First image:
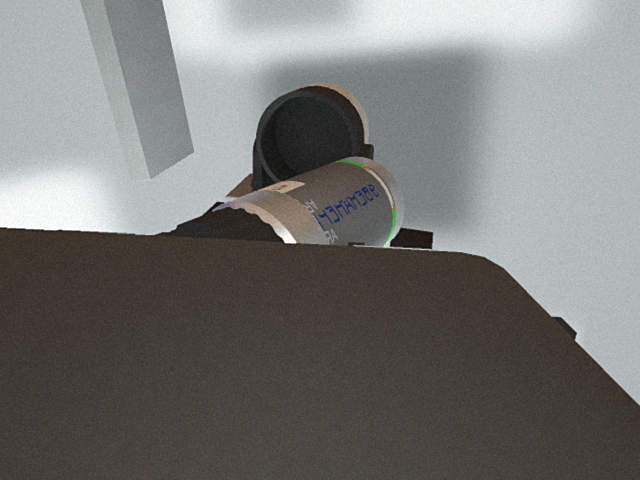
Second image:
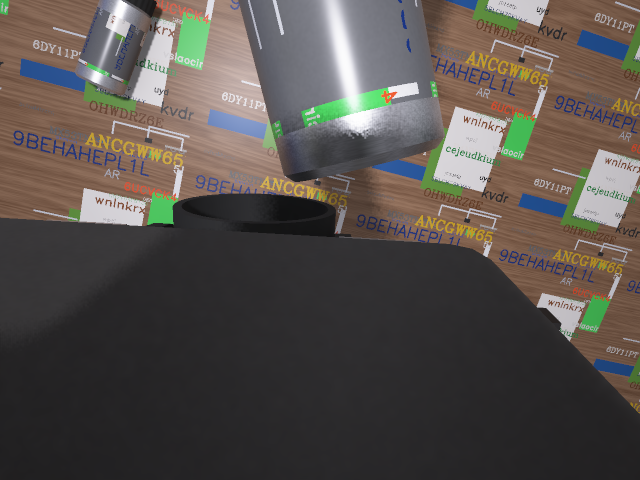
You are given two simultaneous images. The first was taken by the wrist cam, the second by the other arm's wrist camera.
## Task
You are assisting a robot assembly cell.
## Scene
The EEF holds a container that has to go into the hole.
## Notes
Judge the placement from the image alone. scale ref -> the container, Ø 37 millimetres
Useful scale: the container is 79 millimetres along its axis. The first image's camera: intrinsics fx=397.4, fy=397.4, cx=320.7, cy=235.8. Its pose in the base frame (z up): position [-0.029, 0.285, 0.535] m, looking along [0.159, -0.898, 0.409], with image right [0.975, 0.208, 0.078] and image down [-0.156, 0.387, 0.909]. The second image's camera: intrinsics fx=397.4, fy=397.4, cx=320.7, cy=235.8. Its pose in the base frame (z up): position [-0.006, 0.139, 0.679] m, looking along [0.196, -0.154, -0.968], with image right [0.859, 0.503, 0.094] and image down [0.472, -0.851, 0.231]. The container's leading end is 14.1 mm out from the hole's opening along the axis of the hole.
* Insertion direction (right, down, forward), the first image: [0.26, -0.44, 0.86]
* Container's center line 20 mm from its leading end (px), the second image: (344, 75)
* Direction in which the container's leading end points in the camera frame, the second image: [0.24, 0.95, 0.19]
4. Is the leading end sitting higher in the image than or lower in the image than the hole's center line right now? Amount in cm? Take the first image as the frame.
1.70 cm lower
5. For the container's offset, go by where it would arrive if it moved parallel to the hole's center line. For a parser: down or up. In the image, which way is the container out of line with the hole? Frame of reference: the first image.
down
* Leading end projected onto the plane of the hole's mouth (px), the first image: (367, 191)
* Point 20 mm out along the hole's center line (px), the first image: (289, 159)
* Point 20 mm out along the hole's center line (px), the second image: (257, 131)
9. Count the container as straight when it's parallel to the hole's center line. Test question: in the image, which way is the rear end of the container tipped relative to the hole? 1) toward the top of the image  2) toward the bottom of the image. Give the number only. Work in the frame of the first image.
1
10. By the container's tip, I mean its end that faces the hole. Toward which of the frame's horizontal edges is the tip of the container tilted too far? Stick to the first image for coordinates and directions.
Toward the bottom edge
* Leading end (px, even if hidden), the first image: (361, 203)
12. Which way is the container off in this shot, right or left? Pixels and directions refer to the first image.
It's off to the right.
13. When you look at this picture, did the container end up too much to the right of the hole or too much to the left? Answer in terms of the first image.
right
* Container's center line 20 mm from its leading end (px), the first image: (335, 218)
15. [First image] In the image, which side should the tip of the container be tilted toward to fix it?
Left
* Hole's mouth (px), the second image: (257, 205)
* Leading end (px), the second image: (364, 164)
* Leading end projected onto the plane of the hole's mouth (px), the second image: (359, 224)
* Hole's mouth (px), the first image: (305, 146)
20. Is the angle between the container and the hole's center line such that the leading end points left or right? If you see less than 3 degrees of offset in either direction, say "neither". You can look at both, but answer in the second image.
Right
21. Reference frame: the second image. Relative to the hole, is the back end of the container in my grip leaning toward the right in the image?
No
